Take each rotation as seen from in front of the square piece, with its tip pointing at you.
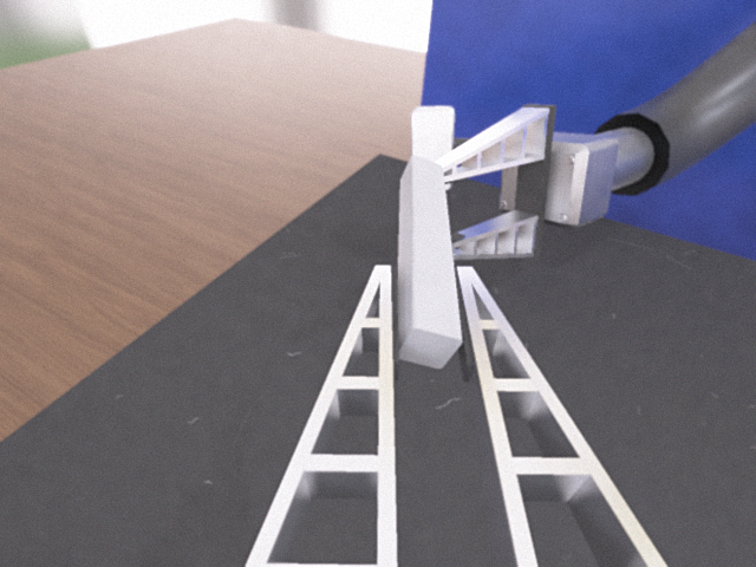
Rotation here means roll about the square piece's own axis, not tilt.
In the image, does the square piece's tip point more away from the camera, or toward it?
away
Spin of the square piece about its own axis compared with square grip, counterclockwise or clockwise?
counterclockwise
